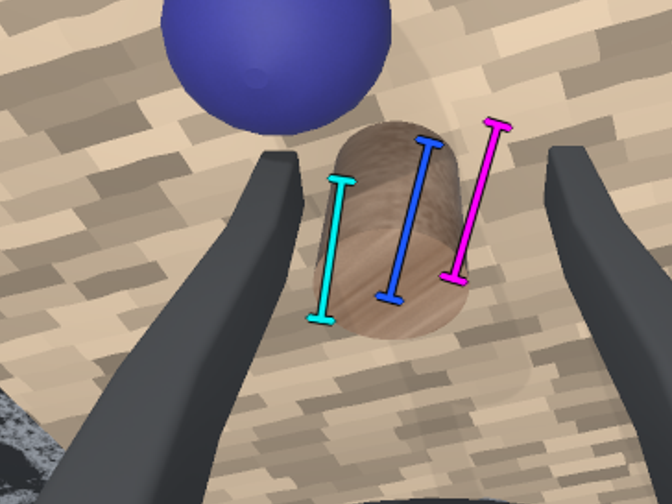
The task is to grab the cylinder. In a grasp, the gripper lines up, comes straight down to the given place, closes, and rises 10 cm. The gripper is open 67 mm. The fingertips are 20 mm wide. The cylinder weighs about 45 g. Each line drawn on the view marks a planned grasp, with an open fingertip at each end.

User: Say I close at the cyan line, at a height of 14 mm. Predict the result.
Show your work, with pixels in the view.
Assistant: Open fingertips: [320, 319] and [341, 179]
Way in: a finger hits the cylinder at [364, 266].
Answer: A finger hits the cylinder on the way in.
